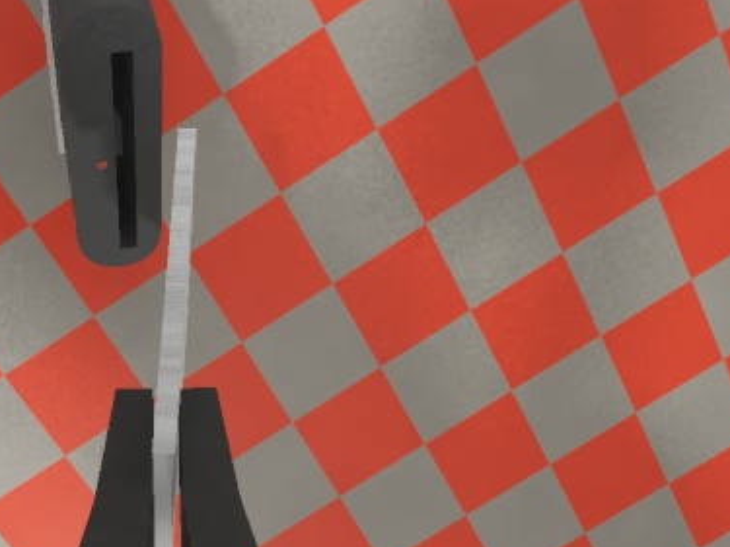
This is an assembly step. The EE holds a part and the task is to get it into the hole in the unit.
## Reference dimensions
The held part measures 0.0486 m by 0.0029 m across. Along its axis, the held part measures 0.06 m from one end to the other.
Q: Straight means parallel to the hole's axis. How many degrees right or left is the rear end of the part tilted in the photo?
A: 13° left.
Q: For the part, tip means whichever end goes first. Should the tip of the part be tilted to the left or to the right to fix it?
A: The tip should be tilted to the left.
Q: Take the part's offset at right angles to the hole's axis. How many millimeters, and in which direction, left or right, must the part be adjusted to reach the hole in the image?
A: 8.3 mm, left
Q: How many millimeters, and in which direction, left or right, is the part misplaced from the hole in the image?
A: 8.3 mm, right
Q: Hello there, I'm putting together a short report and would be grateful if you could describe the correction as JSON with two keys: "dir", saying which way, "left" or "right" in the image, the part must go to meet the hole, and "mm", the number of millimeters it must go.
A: {"dir": "left", "mm": 8.3}
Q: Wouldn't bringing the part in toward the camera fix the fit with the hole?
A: Yes
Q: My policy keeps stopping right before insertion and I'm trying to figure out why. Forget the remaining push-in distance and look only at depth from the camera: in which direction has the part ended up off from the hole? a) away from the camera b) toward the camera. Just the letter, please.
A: a
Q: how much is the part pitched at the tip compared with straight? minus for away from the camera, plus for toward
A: +2°
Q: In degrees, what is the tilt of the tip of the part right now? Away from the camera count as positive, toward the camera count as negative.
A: -2°
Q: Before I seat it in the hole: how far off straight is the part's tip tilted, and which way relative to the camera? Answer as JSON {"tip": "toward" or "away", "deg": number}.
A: {"tip": "toward", "deg": 2}
